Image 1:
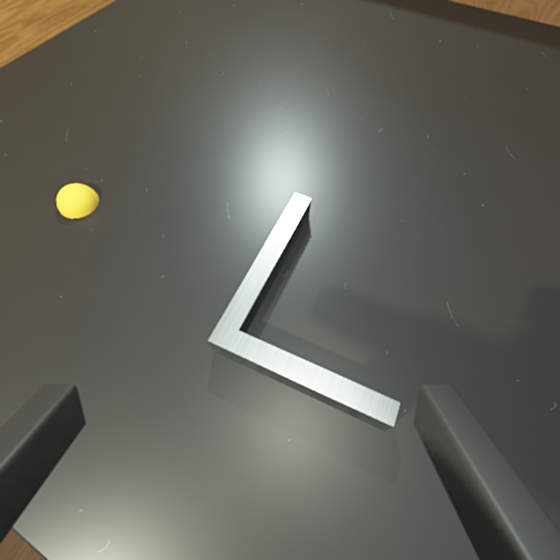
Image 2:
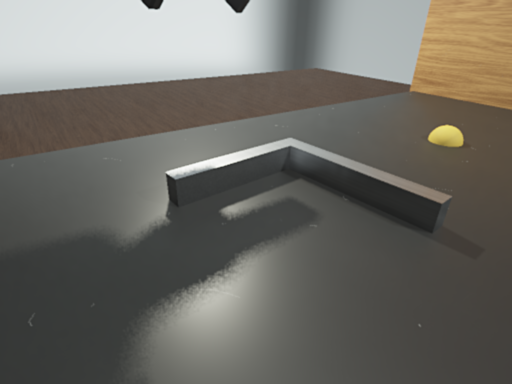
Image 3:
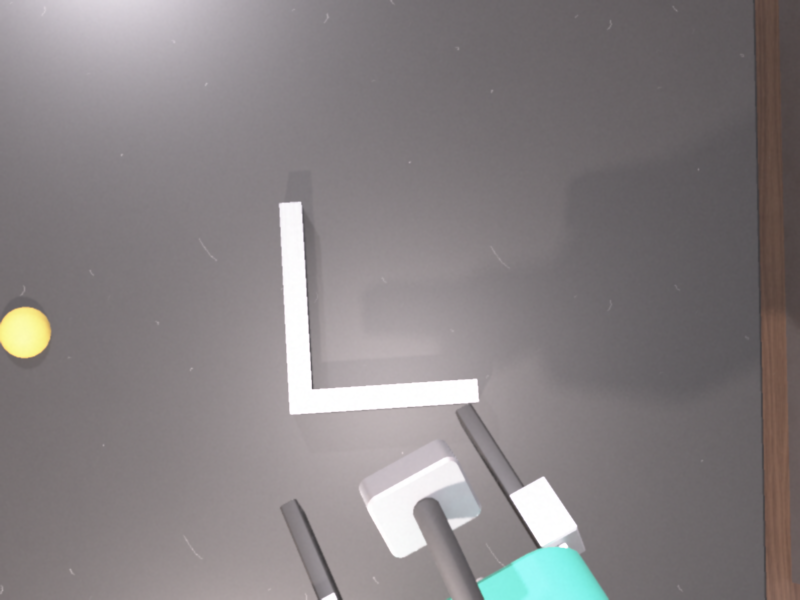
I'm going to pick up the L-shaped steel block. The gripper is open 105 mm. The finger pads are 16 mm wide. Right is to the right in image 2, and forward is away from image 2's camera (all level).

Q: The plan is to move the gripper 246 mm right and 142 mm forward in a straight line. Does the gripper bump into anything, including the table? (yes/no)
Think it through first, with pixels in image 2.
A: Path of the gripper's tip: (210, 4) to (438, 13)
Height above the table: 131 mm to 131 mm
Nothing is in the way.
Answer: no
